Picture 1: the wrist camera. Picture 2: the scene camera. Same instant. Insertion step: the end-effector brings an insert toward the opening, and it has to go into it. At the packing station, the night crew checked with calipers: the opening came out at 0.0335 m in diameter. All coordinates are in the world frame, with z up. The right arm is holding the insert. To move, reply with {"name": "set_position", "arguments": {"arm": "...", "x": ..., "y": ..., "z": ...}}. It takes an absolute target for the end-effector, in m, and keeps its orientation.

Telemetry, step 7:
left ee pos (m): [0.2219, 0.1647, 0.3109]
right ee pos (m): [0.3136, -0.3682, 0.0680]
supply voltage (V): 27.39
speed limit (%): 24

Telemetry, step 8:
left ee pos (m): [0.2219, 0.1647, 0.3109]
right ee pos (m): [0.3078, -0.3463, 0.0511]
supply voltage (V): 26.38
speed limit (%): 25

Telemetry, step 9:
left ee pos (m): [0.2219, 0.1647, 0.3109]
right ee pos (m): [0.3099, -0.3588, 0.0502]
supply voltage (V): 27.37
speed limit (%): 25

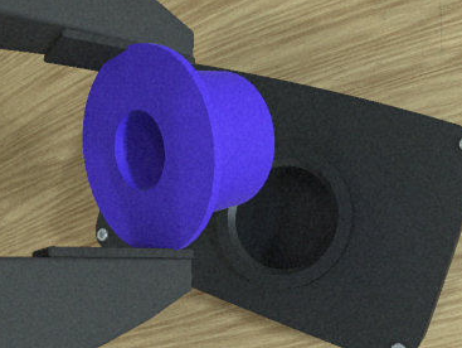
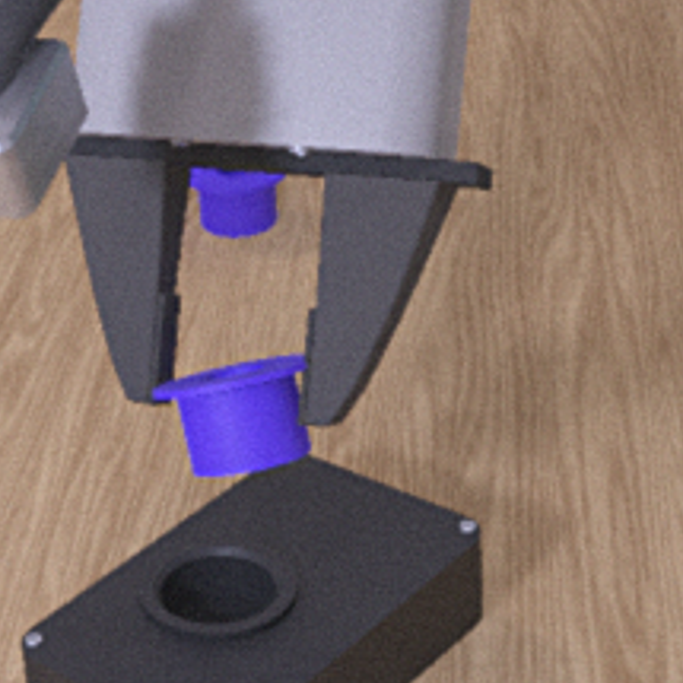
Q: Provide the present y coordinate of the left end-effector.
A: 0.1647 m
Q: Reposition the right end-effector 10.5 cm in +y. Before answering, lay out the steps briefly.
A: Now at [0.3099, -0.3588, 0.0502]
Move by [0.0000, 0.1050, 0.0000]
x: 0.3099 + 0.0000 = 0.3099
y: -0.3588 + 0.1050 = -0.2538
z: 0.0502 + 0.0000 = 0.0502
Answer: {"name": "set_position", "arguments": {"arm": "right", "x": 0.3099, "y": -0.2538, "z": 0.0502}}
